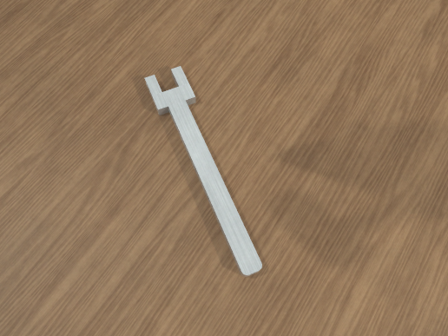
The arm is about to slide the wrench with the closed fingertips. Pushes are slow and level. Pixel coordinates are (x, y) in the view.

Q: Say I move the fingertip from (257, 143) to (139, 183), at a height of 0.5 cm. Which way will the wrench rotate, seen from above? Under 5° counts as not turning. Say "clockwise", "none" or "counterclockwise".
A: clockwise
